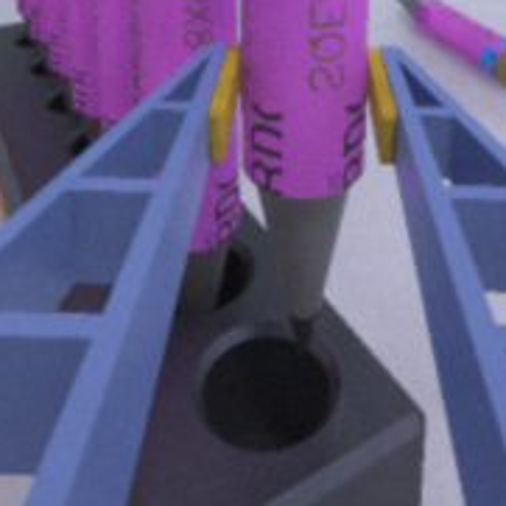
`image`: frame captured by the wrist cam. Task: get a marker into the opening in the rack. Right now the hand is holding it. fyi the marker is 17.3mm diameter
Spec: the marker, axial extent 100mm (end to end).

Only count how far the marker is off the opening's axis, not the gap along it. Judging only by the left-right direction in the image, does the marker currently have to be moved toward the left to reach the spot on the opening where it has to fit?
Yes

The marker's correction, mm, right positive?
-5.6 mm

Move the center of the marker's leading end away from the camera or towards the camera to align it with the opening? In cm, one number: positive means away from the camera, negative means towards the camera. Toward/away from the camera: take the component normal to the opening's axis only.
+0.11

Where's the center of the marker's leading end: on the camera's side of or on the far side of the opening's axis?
Camera's side

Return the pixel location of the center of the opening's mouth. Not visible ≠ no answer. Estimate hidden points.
(266, 379)

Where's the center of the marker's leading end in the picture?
(303, 349)

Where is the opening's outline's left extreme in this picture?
(202, 380)

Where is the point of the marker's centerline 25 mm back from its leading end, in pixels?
(303, 201)

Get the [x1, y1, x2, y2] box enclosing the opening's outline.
[201, 328, 330, 441]

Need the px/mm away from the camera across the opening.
5.7

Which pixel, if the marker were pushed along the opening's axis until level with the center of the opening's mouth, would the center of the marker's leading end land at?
(302, 386)

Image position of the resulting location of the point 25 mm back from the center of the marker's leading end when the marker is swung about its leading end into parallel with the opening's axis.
(305, 201)
